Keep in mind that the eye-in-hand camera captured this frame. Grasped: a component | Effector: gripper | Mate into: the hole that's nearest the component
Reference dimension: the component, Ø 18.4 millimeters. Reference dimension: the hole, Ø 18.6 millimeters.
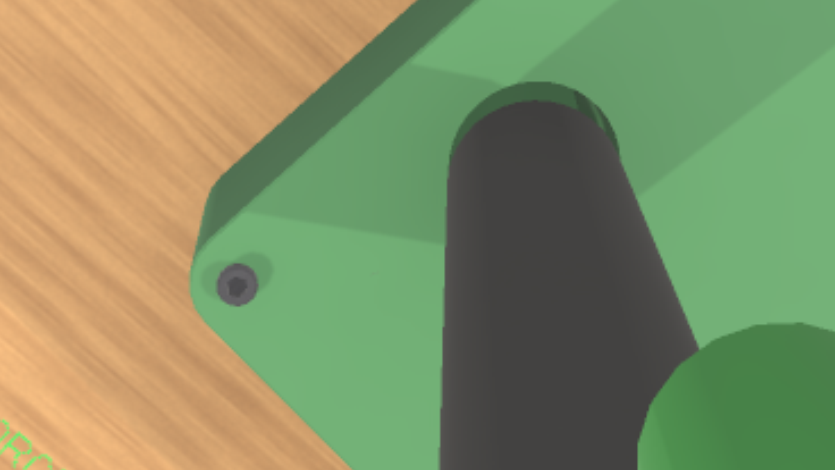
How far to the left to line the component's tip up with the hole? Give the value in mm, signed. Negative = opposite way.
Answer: -0.5
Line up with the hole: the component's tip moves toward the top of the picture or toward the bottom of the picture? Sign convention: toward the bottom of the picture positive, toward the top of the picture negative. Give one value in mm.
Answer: -0.9
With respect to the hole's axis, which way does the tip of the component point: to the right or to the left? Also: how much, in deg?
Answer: 7° right
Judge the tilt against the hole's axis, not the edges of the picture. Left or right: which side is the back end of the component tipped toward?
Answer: Left
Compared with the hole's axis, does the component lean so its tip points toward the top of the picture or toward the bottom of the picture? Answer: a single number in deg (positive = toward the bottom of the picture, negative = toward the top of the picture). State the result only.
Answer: -1
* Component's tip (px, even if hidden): (534, 181)
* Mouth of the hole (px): (535, 167)
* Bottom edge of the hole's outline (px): (534, 251)
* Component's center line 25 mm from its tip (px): (549, 263)
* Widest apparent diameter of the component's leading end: 140 px
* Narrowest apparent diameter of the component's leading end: 134 px
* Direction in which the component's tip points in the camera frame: [0.00, -0.17, 0.99]
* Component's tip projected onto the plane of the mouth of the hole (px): (530, 175)
